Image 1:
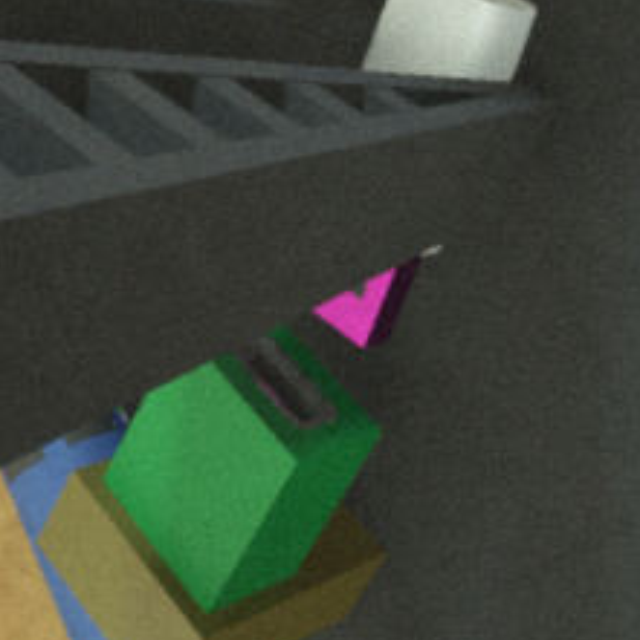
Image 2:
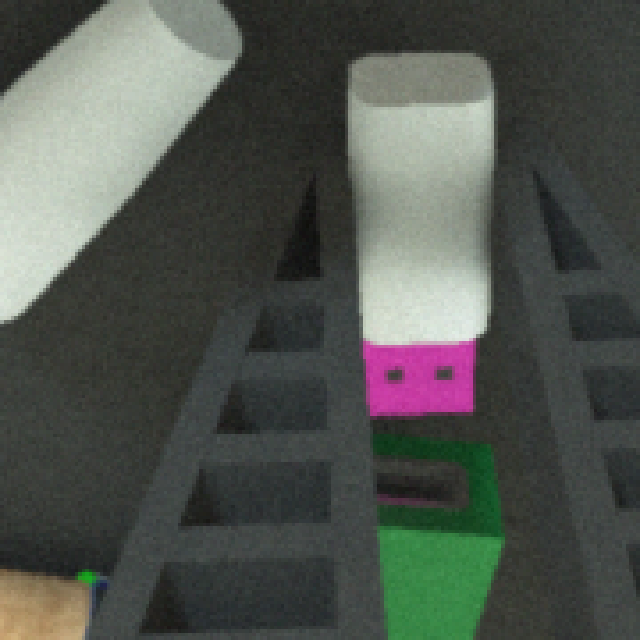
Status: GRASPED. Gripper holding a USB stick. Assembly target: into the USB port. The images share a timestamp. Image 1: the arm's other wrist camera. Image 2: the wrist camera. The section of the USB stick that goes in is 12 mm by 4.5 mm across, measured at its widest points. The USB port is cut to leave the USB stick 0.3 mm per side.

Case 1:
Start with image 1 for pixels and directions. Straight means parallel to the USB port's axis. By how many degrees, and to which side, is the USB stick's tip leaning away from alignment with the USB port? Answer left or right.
7 degrees, right
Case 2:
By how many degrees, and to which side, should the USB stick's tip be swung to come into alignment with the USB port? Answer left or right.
7 degrees, left
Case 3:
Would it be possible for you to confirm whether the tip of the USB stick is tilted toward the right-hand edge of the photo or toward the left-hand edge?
It is tilted toward the right-hand edge.
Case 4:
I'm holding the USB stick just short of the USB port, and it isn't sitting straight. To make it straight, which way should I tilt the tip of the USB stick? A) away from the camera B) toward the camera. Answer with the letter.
A
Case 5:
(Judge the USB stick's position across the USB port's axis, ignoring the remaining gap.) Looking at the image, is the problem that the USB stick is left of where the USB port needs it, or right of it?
It's right of it.
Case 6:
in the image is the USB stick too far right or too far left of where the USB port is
too far right
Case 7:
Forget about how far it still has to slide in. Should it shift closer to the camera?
Yes
